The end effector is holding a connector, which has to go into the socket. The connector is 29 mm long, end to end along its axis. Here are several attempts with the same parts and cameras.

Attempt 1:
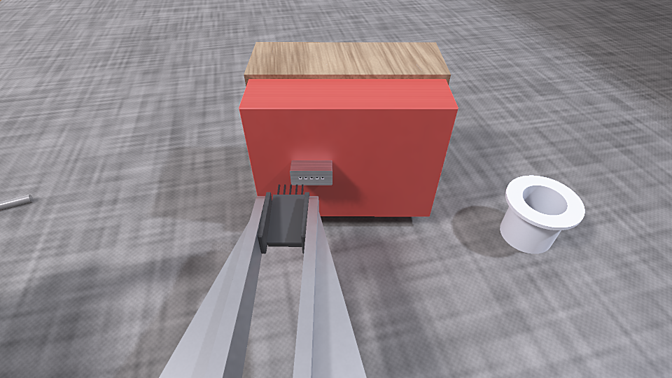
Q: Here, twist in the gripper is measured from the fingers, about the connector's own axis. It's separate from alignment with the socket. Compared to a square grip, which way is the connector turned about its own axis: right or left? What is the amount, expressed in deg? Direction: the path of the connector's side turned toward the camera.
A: 0°
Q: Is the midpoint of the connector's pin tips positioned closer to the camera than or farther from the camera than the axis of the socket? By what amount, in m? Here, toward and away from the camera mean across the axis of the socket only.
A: closer, 0.0009 m
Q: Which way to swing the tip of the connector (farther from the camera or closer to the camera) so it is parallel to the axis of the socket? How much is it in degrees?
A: farther, 8°

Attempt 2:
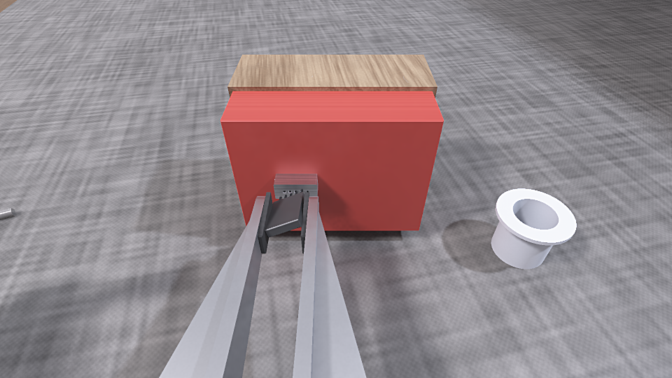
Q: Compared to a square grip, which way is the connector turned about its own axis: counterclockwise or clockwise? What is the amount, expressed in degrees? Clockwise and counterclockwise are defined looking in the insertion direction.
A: counterclockwise, 21°
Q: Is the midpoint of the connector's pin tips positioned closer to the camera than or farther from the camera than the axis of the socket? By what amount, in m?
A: farther, 0.0006 m
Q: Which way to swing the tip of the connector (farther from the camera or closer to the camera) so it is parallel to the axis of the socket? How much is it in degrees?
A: closer, 17°

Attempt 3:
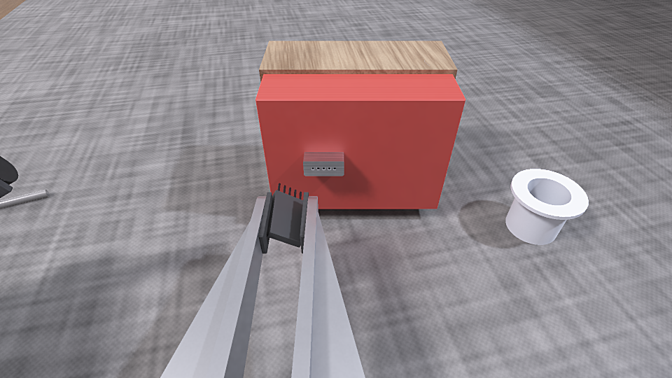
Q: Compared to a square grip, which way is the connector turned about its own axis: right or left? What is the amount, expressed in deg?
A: right, 30°
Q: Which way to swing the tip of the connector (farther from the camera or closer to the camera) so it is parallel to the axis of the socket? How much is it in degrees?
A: 0°

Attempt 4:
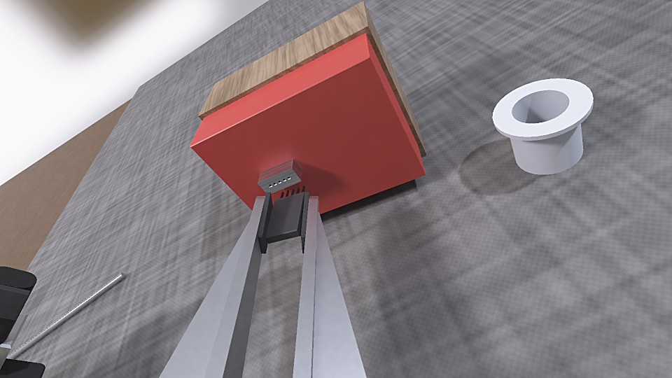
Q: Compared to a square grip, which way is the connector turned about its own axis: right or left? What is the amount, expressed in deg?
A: left, 21°
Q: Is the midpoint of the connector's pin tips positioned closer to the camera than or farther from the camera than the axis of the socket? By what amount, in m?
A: closer, 0.0053 m
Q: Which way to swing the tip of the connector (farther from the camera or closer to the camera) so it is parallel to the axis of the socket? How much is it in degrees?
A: closer, 4°
